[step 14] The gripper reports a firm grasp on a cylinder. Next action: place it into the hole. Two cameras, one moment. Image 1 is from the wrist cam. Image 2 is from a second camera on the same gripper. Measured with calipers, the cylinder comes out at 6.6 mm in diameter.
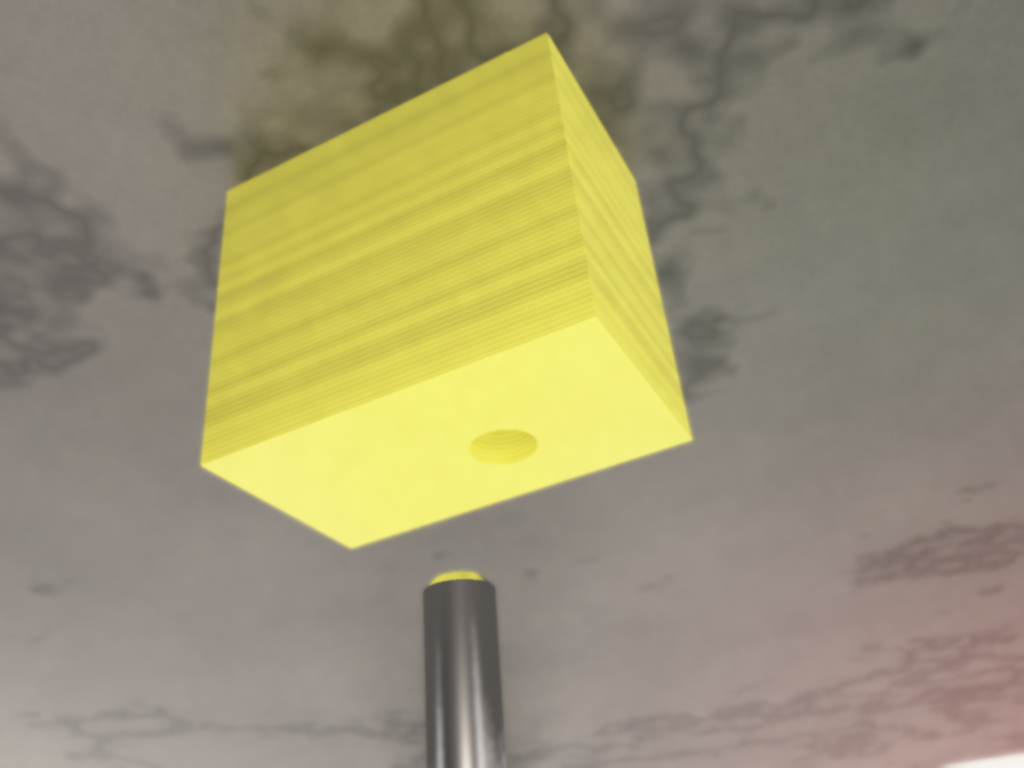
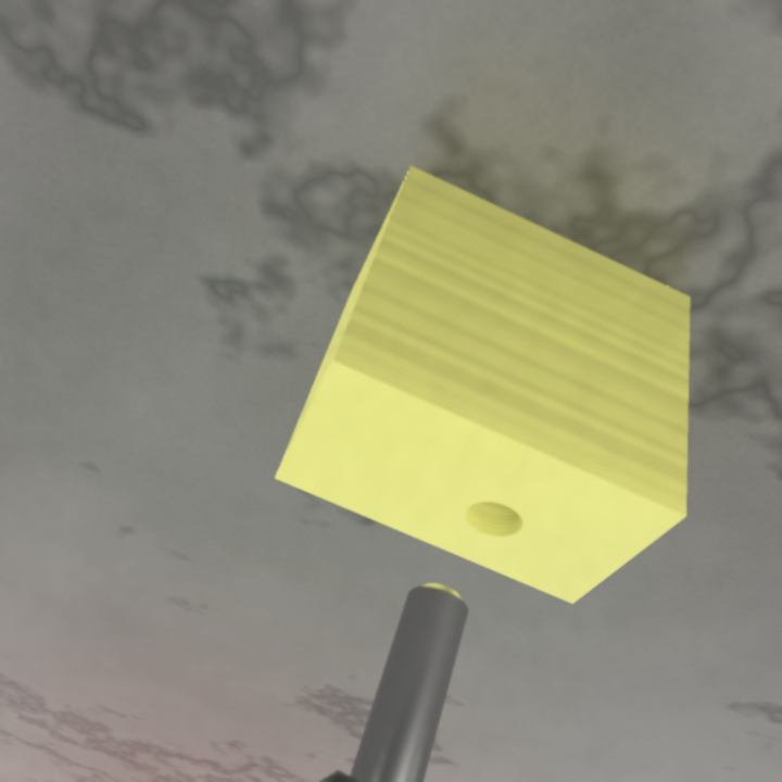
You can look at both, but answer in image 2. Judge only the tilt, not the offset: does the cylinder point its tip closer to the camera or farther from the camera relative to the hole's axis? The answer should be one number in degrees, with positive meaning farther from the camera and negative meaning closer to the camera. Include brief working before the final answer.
Tip at (440,595)
10 mm back along its center line: (414,683)
If it were straight, that would be at (419,684)
The difference has a component of 1.0 px farther from the camera
At about 4.24 px/mm, that's 1.0 / 4.24 = 0.2 mm
Its rear end leans asin(0.2 / 10) = 1° that way, so its tip points closer to the camera
=> -1
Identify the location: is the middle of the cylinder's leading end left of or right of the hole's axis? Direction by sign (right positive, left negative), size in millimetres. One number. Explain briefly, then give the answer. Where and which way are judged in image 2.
Tip at (440,595), hole at (493,519)
Gap along the axis ≈ 13.1 mm
Pushed straight in, it lands at (462,495)
Its miss has a component of 34.9 px left
Scale that way ≈ 8.66 px/mm
Offset = 34.9 / 8.66 = 4.0 mm
=> -4.0
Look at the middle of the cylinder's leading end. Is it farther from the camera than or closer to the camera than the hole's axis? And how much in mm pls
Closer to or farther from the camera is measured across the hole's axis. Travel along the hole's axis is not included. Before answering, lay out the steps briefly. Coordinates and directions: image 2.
Image 2: tip at (440,595), hole at (493,519)
Image 1: tip at (458,580), hole at (503,447)
Let g be the gap along the axis, d the offset away from image 2's camera, and s the offset to the right in image 2
s ≈ -4.0 mm
In image 2 it looks 8.9 mm out along the axis: 0.83 g + 0.56 d + 0.01 s = 8.9
In image 1 it looks -5.2 mm across the axis (right is positive): 0.69 d + 0.73 s = -5.2
Solving: g = 13.0 mm, d = -3.3 mm
=> 3.3 mm closer
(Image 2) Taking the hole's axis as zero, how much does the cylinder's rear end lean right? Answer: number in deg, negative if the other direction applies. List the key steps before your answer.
Tip at (440,595)
10 mm back along its center line: (414,683)
If it were straight, that would be at (419,684)
The difference has a component of 5.6 px left
At about 10.25 px/mm, that's 5.6 / 10.25 = 0.5 mm
Its rear end leans asin(0.5 / 10) = 3° that way, so its tip points right
=> -3
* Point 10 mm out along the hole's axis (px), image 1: (512,541)
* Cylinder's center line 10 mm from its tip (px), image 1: (463,692)
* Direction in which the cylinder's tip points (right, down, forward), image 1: [-0.07, -0.86, 0.50]
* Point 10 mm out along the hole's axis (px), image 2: (479,593)
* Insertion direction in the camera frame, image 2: [0.24, -0.72, 0.65]
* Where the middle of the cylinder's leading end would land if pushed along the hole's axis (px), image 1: (450,454)
